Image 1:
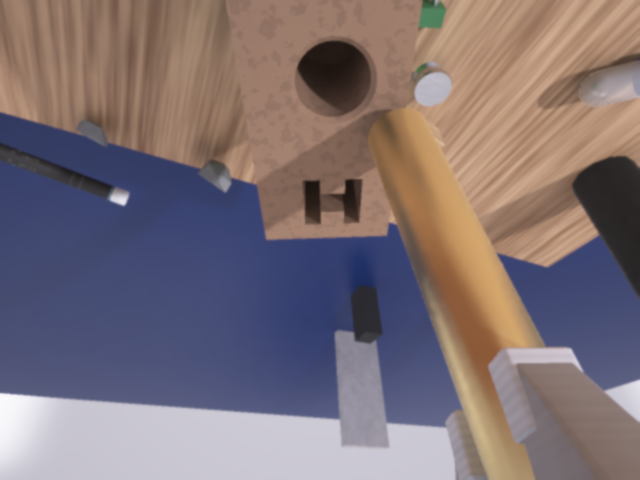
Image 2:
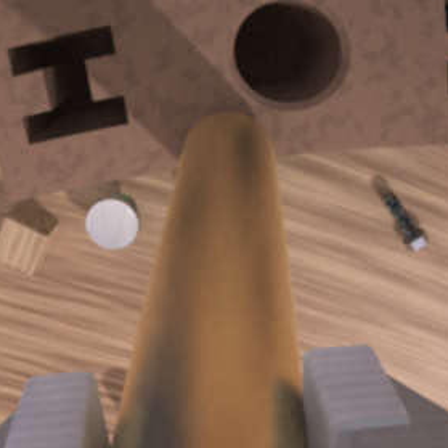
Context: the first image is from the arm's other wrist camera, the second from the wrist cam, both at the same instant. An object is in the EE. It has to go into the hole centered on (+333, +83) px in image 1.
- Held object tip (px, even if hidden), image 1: (395, 131)
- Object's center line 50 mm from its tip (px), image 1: (441, 235)
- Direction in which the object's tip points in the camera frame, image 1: [-0.15, -0.79, 0.60]
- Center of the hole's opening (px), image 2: (289, 52)
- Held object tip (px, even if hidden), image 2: (228, 152)
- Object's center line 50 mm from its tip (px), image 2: (223, 245)
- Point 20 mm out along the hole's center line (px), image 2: (307, 55)
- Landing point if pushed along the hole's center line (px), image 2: (228, 150)
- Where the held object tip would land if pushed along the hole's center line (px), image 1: (394, 128)
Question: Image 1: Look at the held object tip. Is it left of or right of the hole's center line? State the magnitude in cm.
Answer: Right, 1.75 cm
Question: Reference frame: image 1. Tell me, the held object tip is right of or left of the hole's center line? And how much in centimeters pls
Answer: Right, 1.75 cm
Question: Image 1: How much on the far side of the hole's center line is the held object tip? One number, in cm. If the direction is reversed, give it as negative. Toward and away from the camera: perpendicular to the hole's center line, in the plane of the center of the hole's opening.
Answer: +2.37
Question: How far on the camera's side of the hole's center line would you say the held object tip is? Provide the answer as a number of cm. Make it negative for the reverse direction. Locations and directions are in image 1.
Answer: -2.37
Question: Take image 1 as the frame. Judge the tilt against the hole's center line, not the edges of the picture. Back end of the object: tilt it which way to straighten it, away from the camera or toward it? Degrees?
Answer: Toward the camera, 9.0°
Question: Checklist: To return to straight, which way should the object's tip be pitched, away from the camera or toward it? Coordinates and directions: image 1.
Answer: The tip should be pitched 9.0° away from the camera.
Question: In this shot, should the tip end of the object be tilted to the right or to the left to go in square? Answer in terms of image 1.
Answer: It should be tilted to the right.
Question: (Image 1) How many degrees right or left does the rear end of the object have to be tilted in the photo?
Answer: 4.7° left.
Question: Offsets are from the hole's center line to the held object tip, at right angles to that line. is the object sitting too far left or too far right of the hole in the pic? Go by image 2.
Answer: too far left
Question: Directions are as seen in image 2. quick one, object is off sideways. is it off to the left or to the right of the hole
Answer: to the left
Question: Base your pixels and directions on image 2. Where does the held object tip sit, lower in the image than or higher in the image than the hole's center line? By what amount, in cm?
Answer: Lower, 2.57 cm
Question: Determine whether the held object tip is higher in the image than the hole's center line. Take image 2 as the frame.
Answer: No
